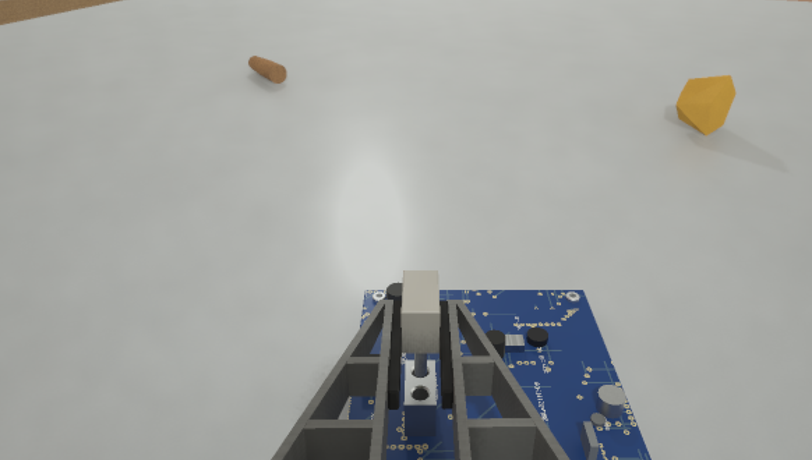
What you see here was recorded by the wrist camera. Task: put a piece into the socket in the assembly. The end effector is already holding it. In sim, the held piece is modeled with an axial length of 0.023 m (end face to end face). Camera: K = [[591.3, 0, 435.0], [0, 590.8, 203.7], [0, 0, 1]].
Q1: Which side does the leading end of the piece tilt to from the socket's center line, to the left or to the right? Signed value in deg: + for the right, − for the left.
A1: 0
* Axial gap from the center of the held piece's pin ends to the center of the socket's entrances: 7.5 mm
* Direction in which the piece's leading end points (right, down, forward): [-0.01, 0.88, 0.48]
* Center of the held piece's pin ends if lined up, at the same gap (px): (420,360)
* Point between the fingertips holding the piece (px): (420,308)
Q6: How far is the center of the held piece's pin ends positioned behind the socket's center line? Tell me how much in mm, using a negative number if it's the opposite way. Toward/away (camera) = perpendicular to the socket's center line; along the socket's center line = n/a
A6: -0.5
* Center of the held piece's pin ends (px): (420,361)
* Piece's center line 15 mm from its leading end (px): (420,316)
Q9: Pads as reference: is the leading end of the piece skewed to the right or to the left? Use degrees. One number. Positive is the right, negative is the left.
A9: 0
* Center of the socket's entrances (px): (420,381)
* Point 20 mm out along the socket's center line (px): (420,323)
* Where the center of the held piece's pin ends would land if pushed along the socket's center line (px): (420,382)
